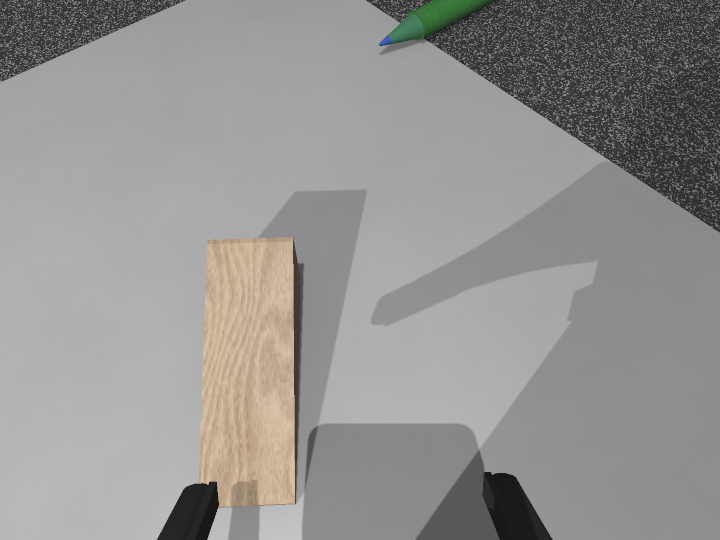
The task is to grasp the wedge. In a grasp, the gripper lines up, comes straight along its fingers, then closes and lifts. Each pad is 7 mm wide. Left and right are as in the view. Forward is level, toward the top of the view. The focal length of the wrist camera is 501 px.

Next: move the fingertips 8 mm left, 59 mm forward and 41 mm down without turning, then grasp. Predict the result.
A finger hits the wedge on the way in.

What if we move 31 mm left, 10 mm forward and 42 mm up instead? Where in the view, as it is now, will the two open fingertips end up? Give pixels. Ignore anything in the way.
(16, 406) and (368, 396)

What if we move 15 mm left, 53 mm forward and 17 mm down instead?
(208, 329) and (408, 324)
